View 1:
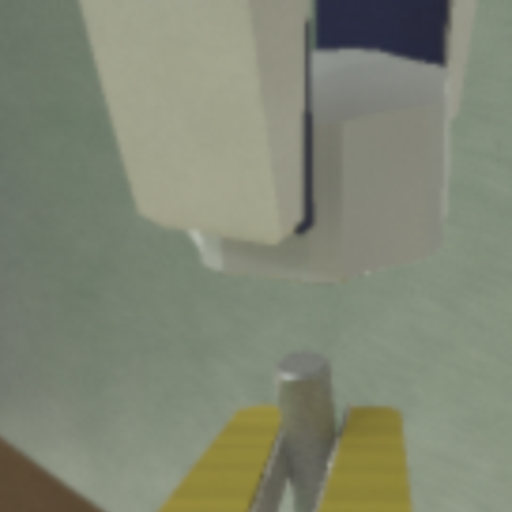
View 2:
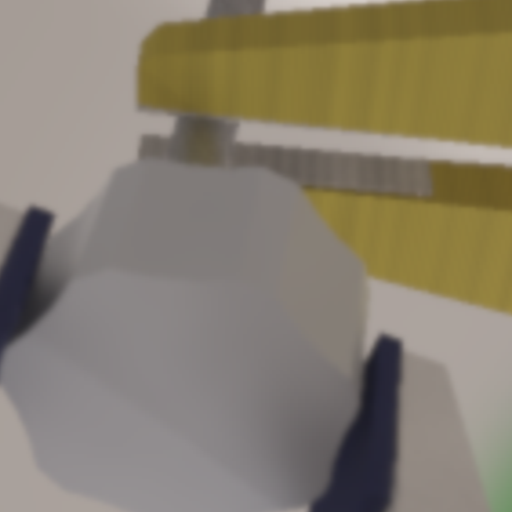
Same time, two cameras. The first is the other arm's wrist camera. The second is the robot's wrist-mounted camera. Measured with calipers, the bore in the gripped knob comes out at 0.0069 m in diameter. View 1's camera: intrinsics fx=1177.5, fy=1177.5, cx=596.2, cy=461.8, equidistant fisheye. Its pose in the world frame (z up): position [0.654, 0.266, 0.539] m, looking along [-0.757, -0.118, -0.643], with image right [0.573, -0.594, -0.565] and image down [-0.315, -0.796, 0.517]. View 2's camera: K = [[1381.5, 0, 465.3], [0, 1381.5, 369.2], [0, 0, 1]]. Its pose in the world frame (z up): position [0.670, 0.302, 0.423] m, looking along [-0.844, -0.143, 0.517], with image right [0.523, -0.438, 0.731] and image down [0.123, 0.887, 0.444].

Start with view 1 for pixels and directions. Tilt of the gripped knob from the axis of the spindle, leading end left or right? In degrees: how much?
Left, 3°

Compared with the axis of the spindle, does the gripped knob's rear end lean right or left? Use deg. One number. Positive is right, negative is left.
+3

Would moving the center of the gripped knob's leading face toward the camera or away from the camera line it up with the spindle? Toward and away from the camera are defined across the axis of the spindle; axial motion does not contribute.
Away

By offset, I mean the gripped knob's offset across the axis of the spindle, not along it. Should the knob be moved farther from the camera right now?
Yes

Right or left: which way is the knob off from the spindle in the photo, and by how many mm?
Right, 3 mm

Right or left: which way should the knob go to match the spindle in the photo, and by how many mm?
Left, 3 mm
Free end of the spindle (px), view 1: x=301, y=362
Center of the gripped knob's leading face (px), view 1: x=318, y=228
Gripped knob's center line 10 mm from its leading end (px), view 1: x=316, y=138
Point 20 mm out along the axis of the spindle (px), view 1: x=284, y=202
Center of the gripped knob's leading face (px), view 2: x=210, y=290
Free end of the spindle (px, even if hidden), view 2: x=188, y=201
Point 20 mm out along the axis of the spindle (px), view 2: x=155, y=333
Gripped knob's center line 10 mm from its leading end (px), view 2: x=192, y=362
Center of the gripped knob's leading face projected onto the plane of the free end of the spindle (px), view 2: x=236, y=168
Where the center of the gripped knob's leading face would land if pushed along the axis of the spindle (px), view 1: x=333, y=383

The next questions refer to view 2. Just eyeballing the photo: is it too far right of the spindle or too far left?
It's too far right.
